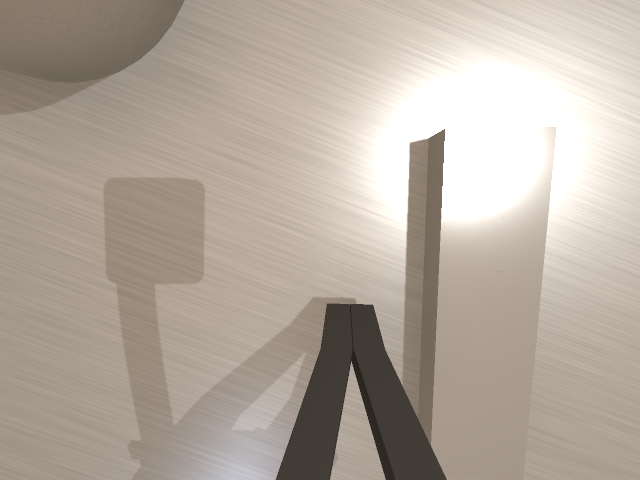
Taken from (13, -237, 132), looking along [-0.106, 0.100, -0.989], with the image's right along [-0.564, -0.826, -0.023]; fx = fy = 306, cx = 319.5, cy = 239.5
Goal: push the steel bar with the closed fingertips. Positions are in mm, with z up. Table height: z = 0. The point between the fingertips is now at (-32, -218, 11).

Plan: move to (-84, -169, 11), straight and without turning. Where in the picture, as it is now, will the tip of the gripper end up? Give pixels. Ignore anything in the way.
(324, 462)

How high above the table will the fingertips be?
11 mm

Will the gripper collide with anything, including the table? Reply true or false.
false

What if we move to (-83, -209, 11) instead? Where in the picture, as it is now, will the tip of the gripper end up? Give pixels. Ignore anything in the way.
(399, 416)

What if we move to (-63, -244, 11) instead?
(444, 337)

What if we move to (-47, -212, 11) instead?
(357, 347)
